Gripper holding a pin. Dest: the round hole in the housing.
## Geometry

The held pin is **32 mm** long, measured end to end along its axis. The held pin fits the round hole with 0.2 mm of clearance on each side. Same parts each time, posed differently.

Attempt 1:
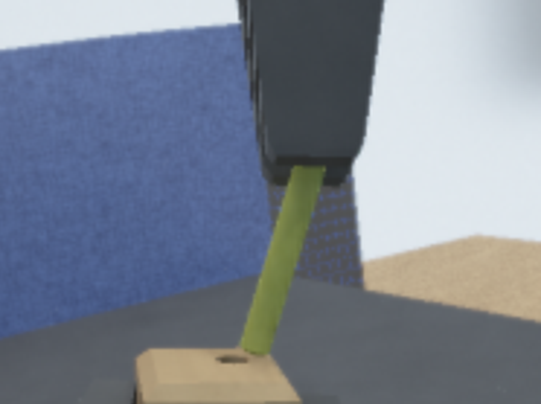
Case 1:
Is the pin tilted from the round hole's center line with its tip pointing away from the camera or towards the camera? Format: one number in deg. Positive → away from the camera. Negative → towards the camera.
-2.3

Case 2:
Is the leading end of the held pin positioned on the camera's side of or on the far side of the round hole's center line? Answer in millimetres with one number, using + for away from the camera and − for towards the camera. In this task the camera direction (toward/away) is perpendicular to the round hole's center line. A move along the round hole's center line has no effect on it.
0.0

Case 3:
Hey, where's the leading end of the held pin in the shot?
x=253, y=352

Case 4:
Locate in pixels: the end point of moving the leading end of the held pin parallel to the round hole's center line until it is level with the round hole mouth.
x=253, y=360

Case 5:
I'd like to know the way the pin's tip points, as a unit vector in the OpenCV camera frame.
[-0.28, 0.93, 0.24]

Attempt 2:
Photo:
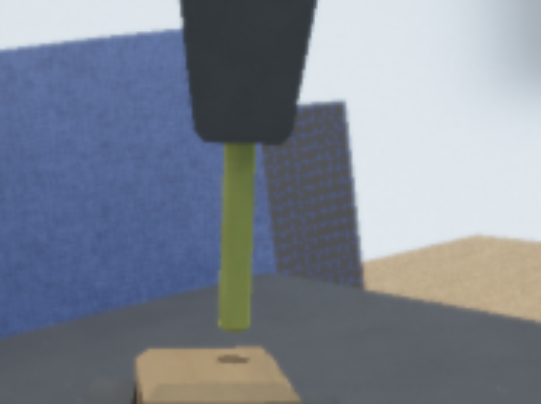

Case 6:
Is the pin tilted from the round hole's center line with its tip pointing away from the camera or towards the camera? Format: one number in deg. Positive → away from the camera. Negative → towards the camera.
0.0

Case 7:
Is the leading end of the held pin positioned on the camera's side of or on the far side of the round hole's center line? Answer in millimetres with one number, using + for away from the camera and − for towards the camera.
0.0

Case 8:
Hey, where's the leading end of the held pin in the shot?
x=234, y=329

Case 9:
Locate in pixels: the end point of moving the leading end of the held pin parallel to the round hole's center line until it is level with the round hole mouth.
x=233, y=359

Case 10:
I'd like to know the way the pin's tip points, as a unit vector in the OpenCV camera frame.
[-0.04, 0.96, 0.29]

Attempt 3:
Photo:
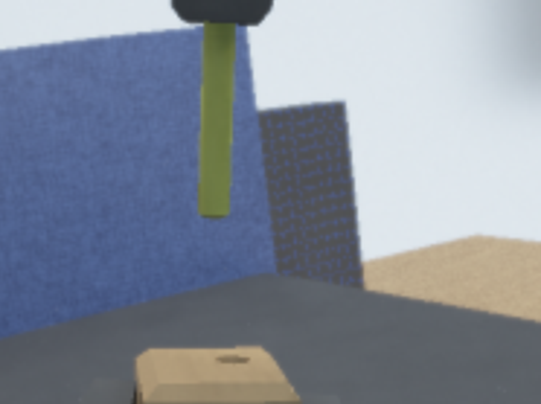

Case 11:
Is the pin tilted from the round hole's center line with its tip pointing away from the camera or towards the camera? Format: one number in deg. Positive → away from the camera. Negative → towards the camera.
1.9

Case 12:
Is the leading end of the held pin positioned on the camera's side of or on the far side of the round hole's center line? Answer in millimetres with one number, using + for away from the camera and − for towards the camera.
-0.9

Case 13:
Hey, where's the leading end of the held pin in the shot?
x=213, y=217

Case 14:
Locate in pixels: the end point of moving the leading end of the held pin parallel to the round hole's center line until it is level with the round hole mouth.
x=209, y=360

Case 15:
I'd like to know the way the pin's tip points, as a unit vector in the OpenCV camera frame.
[-0.04, 0.95, 0.32]

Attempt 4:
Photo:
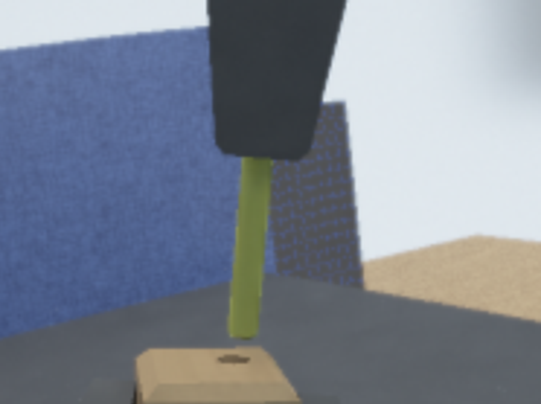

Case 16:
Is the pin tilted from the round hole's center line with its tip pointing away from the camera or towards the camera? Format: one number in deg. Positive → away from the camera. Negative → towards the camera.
0.4

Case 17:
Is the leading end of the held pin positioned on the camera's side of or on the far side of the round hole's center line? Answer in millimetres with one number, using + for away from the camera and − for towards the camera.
4.0

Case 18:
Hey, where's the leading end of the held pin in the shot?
x=242, y=336

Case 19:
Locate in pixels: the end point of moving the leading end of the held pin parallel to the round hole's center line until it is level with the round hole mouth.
x=241, y=352

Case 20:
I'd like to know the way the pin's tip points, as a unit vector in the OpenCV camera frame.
[-0.08, 0.95, 0.29]

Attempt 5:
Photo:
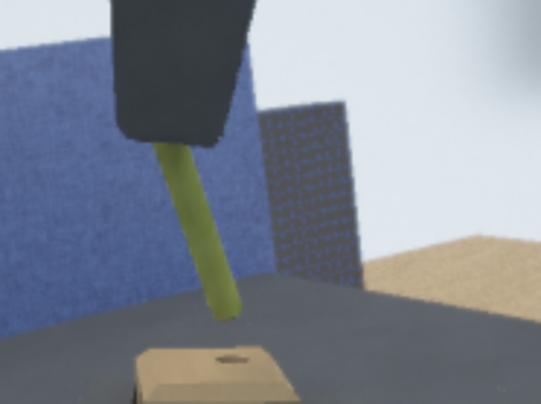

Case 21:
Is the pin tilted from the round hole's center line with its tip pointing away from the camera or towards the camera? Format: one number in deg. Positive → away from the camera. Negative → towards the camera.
19.3

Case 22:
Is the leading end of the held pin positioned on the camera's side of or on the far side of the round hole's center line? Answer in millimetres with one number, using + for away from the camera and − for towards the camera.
-1.4

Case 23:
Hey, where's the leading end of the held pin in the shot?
x=228, y=314

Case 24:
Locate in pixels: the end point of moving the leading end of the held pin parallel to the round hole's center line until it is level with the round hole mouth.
x=227, y=361

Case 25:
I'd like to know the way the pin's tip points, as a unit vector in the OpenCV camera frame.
[0.27, 0.78, 0.56]

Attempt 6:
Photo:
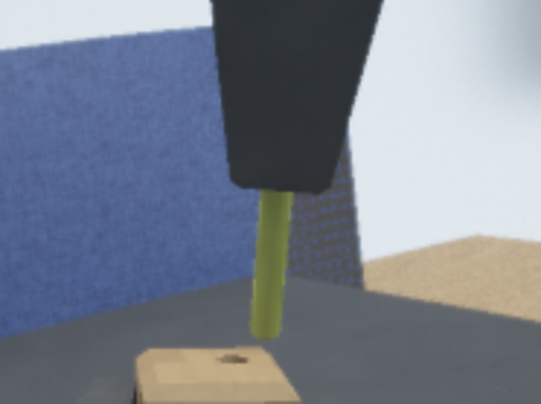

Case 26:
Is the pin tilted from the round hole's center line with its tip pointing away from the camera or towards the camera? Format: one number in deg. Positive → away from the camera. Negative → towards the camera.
20.1

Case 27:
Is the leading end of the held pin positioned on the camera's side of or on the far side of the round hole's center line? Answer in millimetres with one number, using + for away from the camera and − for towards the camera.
5.0

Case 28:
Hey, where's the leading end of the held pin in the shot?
x=264, y=333

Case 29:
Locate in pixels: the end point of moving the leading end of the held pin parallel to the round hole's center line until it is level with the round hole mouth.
x=264, y=351

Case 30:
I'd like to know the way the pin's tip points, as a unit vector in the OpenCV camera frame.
[-0.06, 0.80, 0.60]

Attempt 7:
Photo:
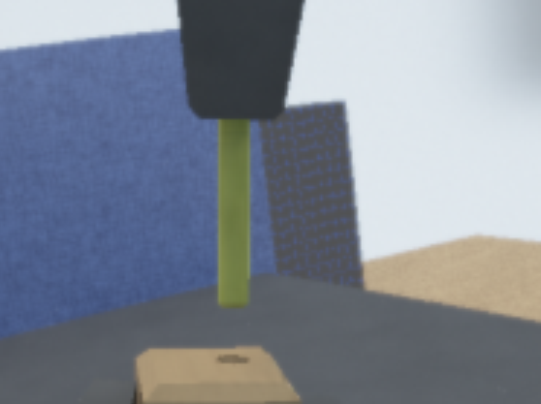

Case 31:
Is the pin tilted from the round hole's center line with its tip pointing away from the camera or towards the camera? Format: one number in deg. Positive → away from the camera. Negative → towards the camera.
-6.6

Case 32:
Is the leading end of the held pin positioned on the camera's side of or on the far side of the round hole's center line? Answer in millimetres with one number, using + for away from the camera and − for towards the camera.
0.0

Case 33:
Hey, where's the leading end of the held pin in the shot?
x=233, y=307

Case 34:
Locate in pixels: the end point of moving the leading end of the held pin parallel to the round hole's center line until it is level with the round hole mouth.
x=232, y=359

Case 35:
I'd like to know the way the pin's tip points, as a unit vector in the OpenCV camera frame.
[0.00, 0.98, 0.18]

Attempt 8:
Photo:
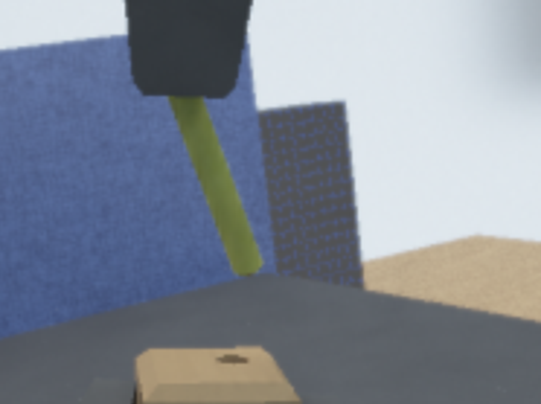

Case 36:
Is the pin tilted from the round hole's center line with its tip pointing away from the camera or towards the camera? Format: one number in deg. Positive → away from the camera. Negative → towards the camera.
14.6

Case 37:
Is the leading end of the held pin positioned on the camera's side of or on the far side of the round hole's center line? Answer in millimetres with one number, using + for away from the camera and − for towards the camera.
0.7

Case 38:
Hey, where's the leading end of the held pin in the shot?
x=249, y=270

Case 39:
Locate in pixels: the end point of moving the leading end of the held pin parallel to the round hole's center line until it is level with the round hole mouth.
x=246, y=358

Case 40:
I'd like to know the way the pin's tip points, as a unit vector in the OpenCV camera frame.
[0.32, 0.81, 0.49]
